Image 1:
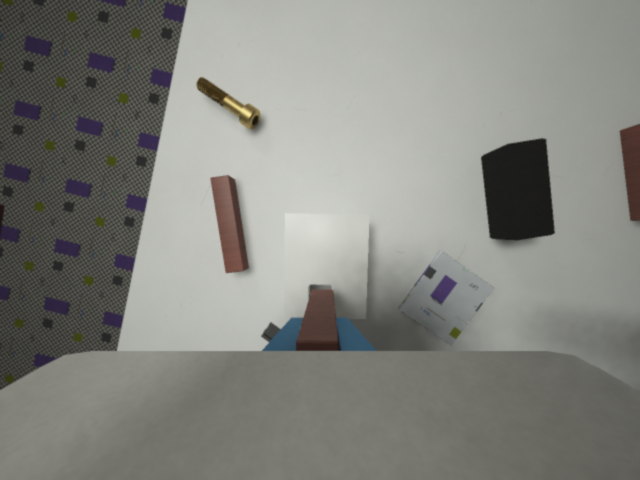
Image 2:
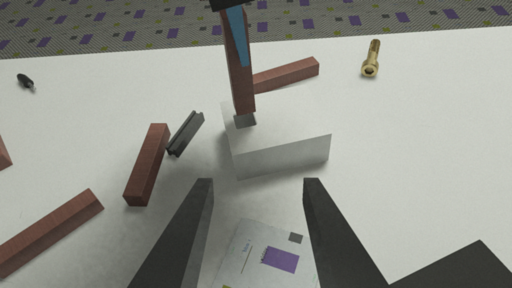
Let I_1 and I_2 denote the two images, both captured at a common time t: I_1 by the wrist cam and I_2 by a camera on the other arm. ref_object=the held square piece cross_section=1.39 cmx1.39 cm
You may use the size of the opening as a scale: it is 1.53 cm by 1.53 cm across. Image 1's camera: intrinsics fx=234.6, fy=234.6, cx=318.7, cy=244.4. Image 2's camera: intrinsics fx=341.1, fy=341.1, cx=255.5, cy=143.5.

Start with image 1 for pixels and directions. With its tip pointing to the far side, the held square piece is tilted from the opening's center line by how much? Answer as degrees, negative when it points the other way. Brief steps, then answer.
Tip at [322, 300]
50 mm back along its center line: [319, 334]
If it were straight, that would be at [324, 336]
The difference has a component of 2.1 px to the near side
At about 2.33 px/mm, that's 2.1 / 2.33 = 0.9 mm
Its rear end leans asin(0.9 / 50) = 1° that way, so its tip points to the far side
So: +1

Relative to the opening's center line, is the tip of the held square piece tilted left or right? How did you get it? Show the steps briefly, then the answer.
Tip at [322, 300]
50 mm back along its center line: [319, 334]
If it were straight, that would be at [324, 336]
The difference has a component of 4.4 px left
At about 2.39 px/mm, that's 4.4 / 2.39 = 1.8 mm
Its rear end leans asin(1.8 / 50) = 2° that way, so its tip points right
So: right

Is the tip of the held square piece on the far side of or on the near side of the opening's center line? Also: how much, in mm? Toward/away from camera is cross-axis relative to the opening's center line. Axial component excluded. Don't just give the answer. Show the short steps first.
Image 1: tip at [322, 300], opening at [320, 296]
Image 2: tip at [244, 108], opening at [244, 119]
Let g be the gap along the axis, d the offset away from image 1's camera, and s the offset to the right in image 1
s ≈ 1.2 mm
In image 1 it looks 2.3 mm out along the axis: 0.28 g + 0.96 d - 0.01 s = 2.3
In image 2 it looks 7.8 mm out along the axis: 0.72 g - 0.1 d - 0.69 s = 7.8
Solving: g = 11.8 mm, d = -1.0 mm
So: 1.0 mm to the near side

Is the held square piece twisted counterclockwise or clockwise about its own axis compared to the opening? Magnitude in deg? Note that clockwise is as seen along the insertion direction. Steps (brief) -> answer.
Across its tip, its midline runs from [312, 300] to [332, 300]
Matched to the opening, that would run from [312, 299] to [332, 300]
So it's rolled about 1° counterclockwise
So: 1° counterclockwise
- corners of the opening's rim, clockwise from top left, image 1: [309, 285], [331, 285], [331, 307], [308, 307]
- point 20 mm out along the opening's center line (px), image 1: [320, 306]
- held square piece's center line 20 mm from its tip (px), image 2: [241, 85]
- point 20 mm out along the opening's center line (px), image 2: [241, 99]
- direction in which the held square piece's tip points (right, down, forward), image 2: [0.07, 0.69, 0.72]
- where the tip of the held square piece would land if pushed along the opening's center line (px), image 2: [246, 120]
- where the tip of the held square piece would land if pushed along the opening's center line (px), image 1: [322, 294]

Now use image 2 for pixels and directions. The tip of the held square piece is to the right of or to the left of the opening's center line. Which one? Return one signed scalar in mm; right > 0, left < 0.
+1.2
